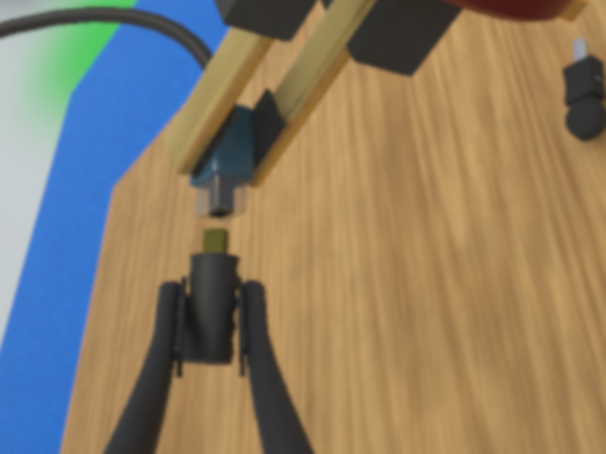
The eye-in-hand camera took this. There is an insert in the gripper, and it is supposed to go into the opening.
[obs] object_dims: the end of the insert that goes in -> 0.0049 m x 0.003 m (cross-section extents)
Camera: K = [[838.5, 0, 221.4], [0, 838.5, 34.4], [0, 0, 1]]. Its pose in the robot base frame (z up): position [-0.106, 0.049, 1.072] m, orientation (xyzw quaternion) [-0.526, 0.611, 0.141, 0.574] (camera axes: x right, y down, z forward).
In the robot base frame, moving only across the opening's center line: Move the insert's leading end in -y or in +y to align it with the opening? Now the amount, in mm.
4.9 mm -y

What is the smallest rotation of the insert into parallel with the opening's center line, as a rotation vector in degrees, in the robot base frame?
[-1, -3, 2]

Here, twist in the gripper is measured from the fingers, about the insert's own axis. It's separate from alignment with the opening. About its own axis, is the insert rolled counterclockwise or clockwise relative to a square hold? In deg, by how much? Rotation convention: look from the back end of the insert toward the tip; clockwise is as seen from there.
Can't tell exactly from this view: somewhere between 12 degrees clockwise and 31 degrees counterclockwise. A closer look or another angle would help.

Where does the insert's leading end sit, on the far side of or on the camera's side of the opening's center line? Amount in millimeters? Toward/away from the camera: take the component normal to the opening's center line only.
5.1 mm to the far side

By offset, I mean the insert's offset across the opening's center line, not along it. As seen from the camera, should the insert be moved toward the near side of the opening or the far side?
near

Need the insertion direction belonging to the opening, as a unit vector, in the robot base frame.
[0.97, 0.00, 0.24]

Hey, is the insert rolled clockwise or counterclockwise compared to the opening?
Clockwise

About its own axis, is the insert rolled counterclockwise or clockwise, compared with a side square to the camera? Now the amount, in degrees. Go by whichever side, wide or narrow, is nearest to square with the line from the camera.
Can't tell exactly from this view: probably between 15 degrees counterclockwise and 58 degrees counterclockwise. A closer look or another angle would help.

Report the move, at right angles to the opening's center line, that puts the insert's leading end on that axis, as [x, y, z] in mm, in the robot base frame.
[-0.4, -4.9, 1.5]

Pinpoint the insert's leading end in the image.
(216, 229)

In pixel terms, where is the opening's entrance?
(221, 214)

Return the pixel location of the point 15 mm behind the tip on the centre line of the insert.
(211, 300)

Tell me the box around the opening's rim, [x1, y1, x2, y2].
[208, 210, 234, 218]

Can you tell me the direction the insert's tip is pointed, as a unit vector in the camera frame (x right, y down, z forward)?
[0.07, -0.89, 0.45]

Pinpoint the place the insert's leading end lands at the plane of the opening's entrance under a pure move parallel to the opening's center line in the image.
(216, 221)

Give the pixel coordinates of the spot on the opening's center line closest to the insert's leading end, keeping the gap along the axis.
(221, 223)

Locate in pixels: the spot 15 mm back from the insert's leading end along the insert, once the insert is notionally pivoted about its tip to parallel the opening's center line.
(216, 300)

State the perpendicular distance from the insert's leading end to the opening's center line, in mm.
5.2
